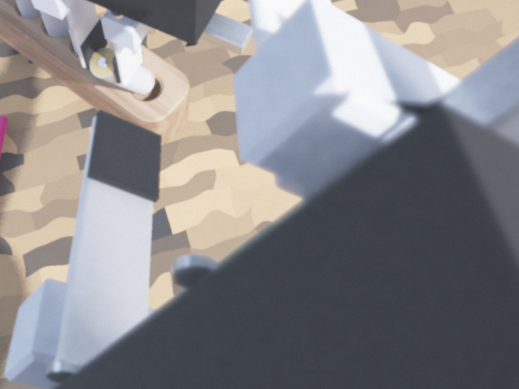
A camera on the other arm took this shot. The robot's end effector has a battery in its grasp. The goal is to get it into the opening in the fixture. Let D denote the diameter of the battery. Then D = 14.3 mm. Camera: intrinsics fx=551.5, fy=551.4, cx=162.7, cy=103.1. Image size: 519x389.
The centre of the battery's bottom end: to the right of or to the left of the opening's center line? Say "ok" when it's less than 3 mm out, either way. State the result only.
ok
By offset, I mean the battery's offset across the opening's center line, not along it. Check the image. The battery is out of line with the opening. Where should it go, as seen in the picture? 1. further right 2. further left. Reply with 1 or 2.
1
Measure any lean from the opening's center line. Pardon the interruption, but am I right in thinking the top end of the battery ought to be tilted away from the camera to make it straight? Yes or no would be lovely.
Yes
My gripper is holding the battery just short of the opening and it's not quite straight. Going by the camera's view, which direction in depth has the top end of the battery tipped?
Toward the camera
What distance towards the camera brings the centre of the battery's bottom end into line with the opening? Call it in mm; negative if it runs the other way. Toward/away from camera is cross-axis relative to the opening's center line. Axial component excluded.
-0.7
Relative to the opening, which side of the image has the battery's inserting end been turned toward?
Right
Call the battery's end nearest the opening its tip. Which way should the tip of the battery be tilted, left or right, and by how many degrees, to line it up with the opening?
Left, 20 degrees
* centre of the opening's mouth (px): (146,86)
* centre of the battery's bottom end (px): (142,81)
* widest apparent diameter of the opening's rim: 29 px
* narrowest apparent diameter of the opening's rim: 25 px
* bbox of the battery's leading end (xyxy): [130, 68, 154, 94]
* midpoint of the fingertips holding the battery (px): (112,63)
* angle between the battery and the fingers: 26 degrees
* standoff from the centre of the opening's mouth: 6.9 mm
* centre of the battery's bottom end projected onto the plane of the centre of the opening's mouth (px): (143,87)
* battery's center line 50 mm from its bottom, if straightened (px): (136,25)
